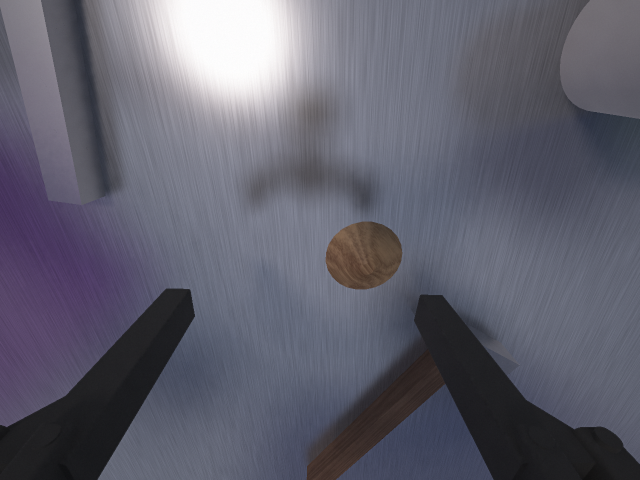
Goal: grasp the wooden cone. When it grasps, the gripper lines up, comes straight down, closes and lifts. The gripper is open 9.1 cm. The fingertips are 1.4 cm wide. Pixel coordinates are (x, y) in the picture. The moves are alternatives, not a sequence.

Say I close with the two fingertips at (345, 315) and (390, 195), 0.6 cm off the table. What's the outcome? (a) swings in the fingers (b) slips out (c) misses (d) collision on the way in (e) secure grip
b

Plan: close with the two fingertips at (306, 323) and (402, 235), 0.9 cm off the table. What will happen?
It slips out of the fingers as they lift.
